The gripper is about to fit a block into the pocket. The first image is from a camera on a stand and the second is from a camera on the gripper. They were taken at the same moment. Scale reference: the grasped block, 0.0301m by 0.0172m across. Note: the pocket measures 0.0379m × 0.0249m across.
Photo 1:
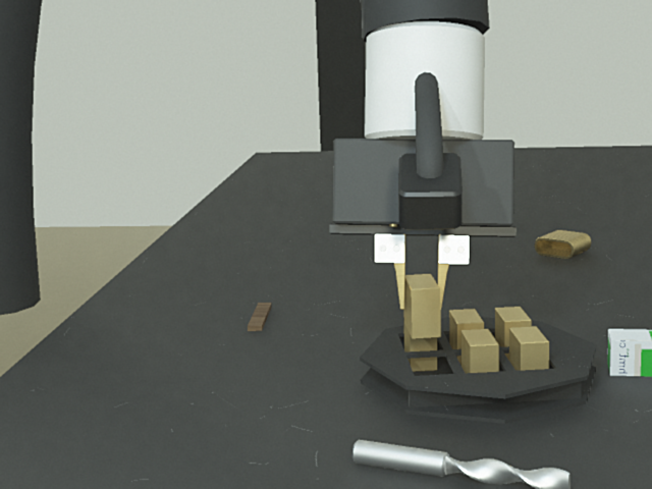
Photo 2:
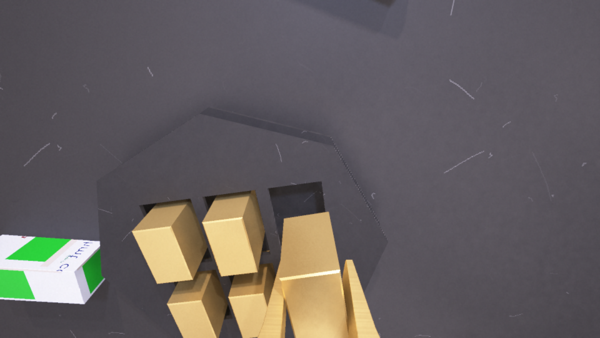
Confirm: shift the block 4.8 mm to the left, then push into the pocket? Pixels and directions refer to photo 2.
Yes. It's already straight, so go ahead.

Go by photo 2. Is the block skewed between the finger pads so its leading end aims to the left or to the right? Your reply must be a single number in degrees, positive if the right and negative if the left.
-1.8

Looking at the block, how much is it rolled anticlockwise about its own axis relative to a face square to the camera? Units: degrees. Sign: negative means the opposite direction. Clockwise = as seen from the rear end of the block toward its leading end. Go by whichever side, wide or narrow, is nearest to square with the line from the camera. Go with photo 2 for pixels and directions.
5.3

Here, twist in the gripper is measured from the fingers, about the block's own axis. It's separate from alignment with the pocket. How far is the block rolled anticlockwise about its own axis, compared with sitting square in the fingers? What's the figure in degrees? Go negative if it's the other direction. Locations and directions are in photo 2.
10.4
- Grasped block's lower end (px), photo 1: (422, 330)
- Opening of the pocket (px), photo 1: (430, 364)
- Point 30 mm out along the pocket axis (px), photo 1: (429, 317)
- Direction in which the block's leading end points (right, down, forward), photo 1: [0.04, 0.97, 0.25]
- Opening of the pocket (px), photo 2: (300, 219)
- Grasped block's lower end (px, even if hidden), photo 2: (312, 246)
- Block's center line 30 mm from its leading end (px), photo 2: (317, 310)
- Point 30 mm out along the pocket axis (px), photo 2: (300, 264)
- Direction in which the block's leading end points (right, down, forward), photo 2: [-0.01, -0.39, 0.92]
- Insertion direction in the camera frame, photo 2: [-0.01, -0.41, 0.91]
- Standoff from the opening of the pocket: 22.8 mm
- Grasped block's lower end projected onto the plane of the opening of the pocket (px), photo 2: (310, 214)
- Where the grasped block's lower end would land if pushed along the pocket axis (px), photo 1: (422, 365)

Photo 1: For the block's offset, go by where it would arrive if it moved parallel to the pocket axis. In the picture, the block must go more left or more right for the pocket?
More right

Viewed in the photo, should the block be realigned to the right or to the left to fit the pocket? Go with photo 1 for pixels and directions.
Right
